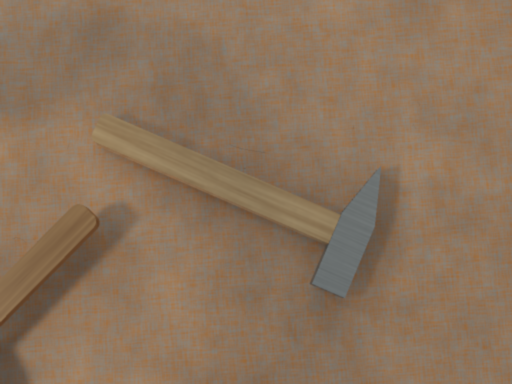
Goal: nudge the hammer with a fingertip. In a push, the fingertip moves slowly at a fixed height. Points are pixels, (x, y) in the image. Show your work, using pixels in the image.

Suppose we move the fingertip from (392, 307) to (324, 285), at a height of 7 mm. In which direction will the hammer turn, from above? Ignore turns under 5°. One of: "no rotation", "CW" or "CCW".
Center of mass: (332, 233)
Looking along the push, its line passes 39 mm left of the center of mass.
Pushing on the left turns it clockwise.
Answer: CW
